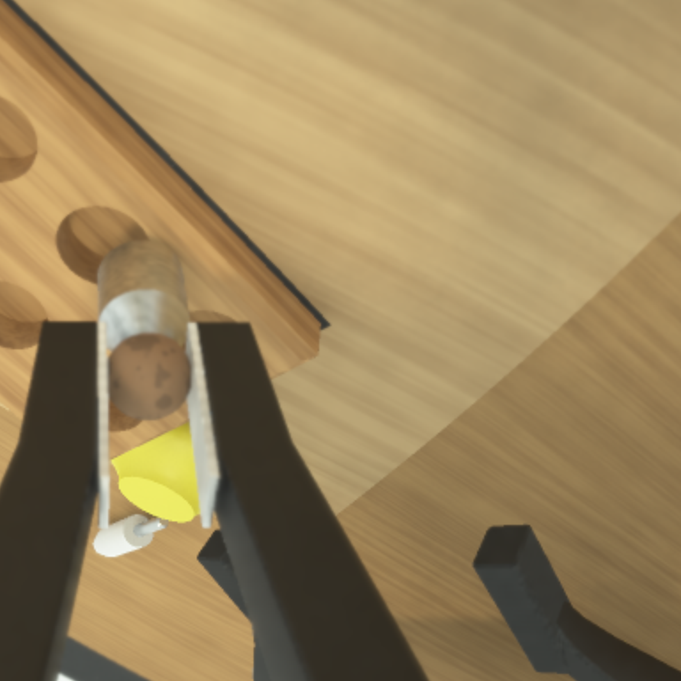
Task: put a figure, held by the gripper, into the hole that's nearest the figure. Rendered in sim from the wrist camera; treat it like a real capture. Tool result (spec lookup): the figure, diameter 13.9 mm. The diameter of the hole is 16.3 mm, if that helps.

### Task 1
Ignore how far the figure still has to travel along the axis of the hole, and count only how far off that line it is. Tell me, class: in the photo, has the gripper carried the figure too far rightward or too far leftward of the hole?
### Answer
It has carried it too far rightward.

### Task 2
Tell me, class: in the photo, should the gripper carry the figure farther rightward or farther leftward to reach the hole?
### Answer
It should carry it farther leftward.

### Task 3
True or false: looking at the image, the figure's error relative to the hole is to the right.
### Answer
True

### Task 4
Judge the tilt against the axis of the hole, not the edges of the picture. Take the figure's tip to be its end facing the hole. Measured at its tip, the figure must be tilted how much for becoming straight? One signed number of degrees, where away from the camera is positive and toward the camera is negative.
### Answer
-7.4°

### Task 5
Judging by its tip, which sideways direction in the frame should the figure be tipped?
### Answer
Right
